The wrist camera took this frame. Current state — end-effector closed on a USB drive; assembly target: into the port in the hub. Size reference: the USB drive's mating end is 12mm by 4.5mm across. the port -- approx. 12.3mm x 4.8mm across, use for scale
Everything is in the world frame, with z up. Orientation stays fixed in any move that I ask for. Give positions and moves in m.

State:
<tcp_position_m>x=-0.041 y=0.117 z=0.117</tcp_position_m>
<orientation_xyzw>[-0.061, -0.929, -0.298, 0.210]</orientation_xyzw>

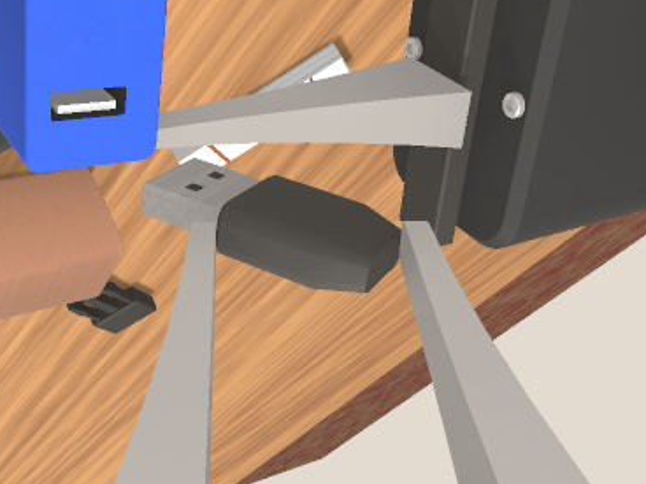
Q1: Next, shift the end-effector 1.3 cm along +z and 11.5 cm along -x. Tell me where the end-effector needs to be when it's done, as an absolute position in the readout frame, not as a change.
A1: x=-0.156 y=0.117 z=0.130
